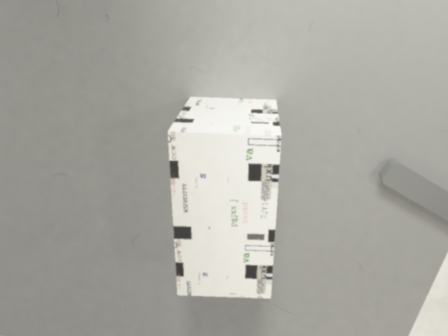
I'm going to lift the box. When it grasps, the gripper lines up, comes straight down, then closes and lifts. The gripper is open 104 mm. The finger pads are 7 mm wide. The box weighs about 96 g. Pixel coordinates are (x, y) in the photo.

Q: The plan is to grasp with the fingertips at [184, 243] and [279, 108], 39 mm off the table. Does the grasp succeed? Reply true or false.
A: false
